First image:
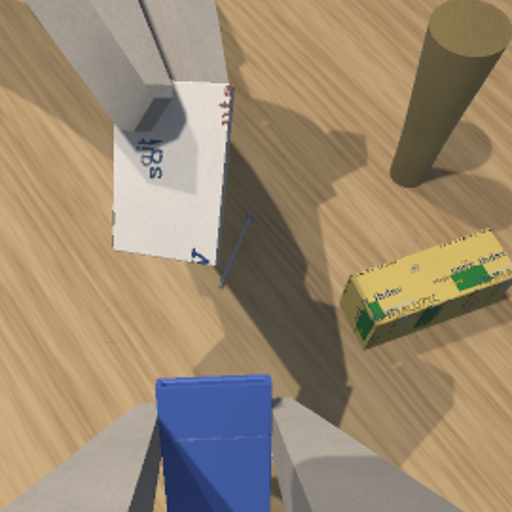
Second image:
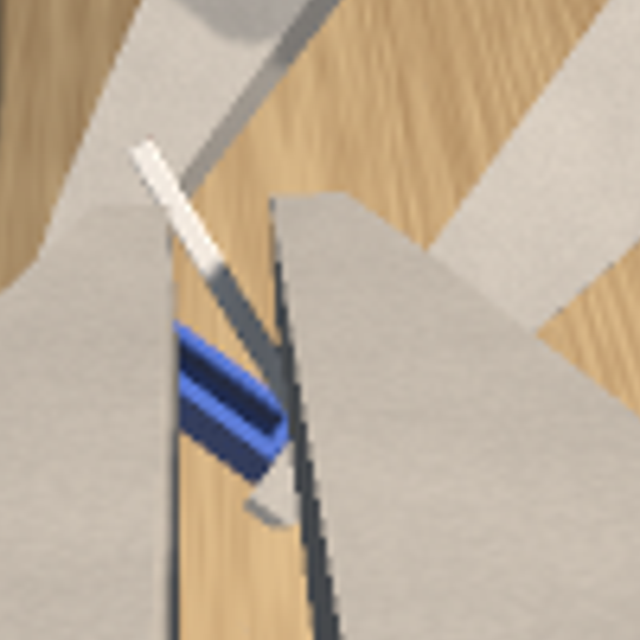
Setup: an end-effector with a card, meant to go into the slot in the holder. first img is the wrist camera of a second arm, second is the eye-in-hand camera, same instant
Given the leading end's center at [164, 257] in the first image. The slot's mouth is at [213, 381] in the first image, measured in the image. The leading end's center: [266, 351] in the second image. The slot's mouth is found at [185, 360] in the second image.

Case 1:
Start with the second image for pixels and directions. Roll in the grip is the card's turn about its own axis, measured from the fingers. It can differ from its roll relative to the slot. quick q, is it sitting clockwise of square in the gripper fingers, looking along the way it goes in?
no
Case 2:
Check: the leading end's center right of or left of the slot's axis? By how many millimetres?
Right, 8.6 mm
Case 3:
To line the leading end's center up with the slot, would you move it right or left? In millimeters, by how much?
Left, 8.6 mm
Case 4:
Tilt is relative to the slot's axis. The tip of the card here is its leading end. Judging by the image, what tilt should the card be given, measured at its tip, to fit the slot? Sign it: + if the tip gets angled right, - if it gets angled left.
-7.9°
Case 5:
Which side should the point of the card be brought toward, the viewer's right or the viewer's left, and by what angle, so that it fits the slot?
The viewer's left, 7.9°
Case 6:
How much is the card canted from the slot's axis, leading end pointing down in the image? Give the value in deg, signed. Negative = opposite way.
+1.7
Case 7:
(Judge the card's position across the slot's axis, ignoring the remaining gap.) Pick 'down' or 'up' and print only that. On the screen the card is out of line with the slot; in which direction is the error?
down
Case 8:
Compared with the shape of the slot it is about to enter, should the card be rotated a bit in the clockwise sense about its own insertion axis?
No
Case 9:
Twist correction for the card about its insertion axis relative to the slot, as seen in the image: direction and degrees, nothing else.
counterclockwise 22.5°
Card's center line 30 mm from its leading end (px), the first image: [172, 94]
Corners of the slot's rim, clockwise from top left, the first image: [163, 381], [263, 377], [264, 381], [162, 385]
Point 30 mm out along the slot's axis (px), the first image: [208, 254]
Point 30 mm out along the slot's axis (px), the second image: [174, 308]
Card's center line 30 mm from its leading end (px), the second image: [217, 275]
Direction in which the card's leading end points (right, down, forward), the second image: [0.15, 0.27, 0.95]
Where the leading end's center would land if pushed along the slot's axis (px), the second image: [263, 397]
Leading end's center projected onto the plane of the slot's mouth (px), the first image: [174, 386]
